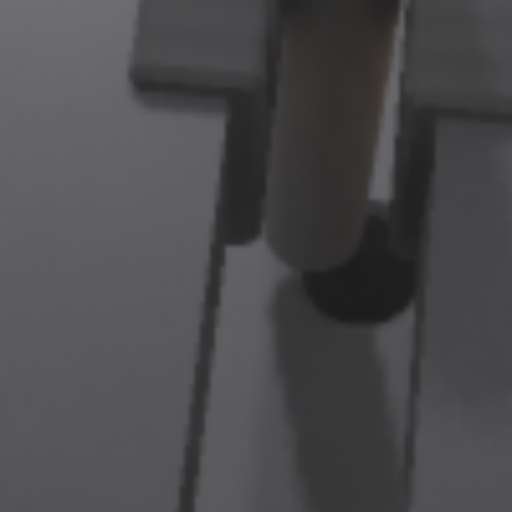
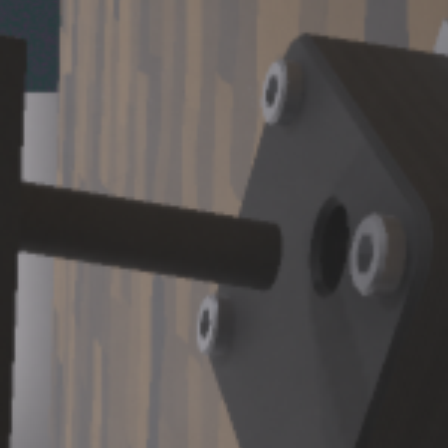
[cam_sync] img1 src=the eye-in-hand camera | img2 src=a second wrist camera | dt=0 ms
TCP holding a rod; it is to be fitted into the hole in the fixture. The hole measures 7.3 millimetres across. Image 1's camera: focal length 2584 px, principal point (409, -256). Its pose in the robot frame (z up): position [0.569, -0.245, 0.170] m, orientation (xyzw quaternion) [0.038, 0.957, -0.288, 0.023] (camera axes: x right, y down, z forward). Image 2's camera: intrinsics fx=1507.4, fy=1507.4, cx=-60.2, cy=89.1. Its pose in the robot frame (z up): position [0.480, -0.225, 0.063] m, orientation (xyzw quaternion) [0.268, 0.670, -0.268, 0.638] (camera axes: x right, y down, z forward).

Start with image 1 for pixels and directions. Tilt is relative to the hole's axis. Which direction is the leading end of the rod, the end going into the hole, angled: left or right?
left

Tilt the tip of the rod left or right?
Right

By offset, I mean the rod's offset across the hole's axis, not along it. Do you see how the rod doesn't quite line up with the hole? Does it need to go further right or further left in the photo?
It needs to go further right.

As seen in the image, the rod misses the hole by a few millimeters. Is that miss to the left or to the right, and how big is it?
To the left, 3 mm

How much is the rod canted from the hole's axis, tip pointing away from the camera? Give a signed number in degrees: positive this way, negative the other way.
-0.5
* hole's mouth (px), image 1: (362, 264)
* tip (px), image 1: (312, 225)
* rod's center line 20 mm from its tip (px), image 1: (336, 51)
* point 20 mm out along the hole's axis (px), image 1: (379, 100)
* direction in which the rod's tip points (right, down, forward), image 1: [-0.09, 0.60, 0.79]
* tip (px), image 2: (269, 256)
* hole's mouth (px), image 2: (328, 246)
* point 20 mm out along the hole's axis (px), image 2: (97, 214)
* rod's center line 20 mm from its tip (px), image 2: (43, 219)
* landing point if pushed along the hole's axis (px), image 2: (315, 263)
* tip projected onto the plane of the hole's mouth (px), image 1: (310, 256)
